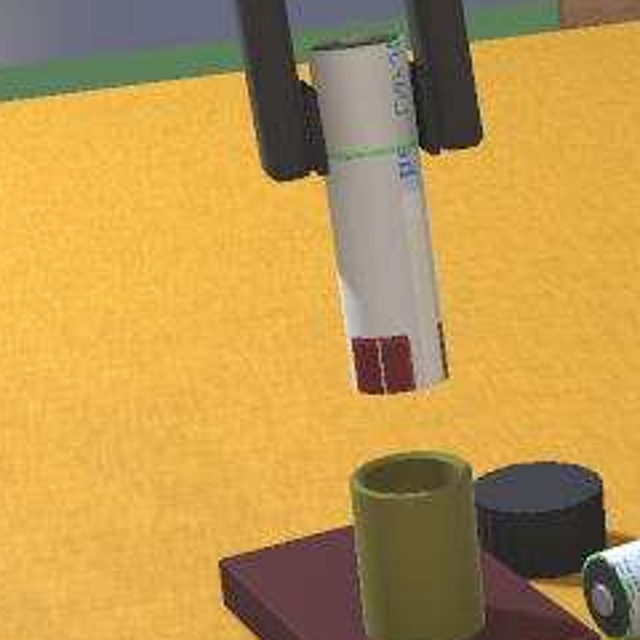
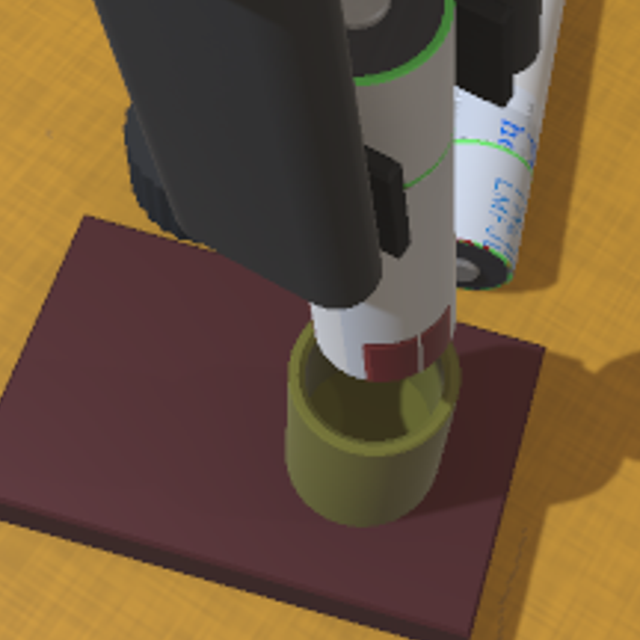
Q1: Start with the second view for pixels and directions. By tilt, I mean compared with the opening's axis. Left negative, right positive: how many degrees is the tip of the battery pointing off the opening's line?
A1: 6°
